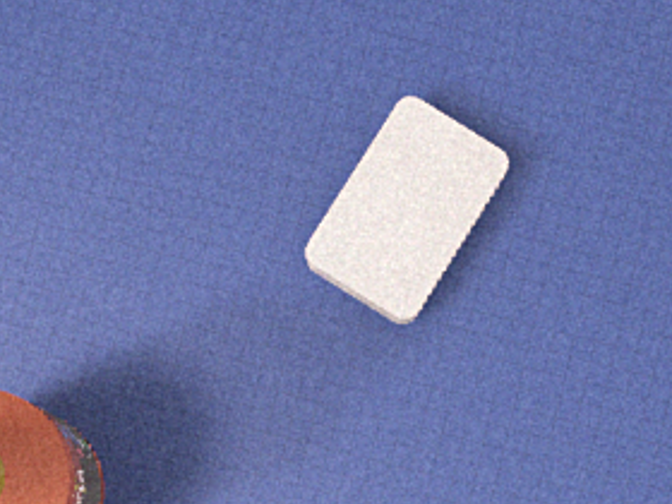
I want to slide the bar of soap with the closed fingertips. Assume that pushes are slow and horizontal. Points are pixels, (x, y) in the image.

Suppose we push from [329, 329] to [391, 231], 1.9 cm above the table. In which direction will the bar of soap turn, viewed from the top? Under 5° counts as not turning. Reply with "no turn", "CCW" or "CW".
no turn

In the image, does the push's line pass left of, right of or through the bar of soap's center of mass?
Through it

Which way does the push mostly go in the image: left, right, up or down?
up
